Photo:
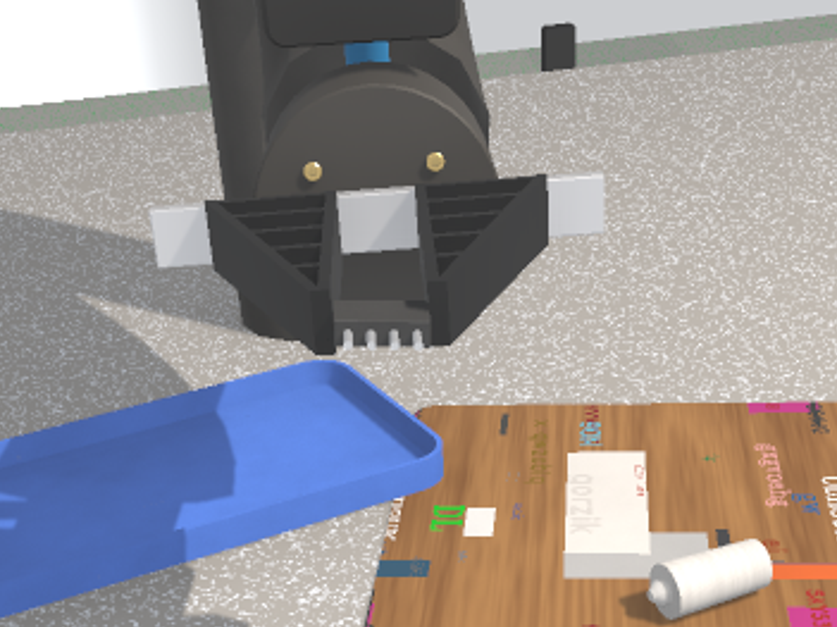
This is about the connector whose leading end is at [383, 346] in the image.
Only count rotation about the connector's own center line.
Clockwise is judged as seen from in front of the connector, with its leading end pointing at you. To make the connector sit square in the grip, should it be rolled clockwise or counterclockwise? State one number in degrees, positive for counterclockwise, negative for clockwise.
6

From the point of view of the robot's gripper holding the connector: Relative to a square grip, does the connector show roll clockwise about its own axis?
no

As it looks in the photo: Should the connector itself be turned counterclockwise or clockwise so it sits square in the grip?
counterclockwise
